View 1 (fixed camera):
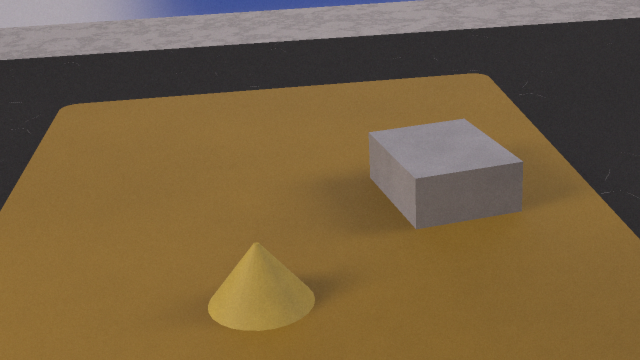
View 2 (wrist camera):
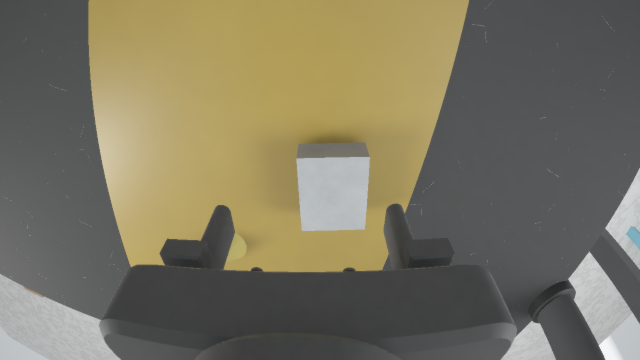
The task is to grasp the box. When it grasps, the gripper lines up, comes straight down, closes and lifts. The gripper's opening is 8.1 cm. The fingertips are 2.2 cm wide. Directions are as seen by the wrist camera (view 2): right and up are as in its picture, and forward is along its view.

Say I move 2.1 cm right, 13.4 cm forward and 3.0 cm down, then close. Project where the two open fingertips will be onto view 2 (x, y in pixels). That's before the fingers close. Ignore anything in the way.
(293, 232) and (376, 231)

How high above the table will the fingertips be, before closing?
0.5 cm

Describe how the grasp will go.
The fingers miss it, and close on air.
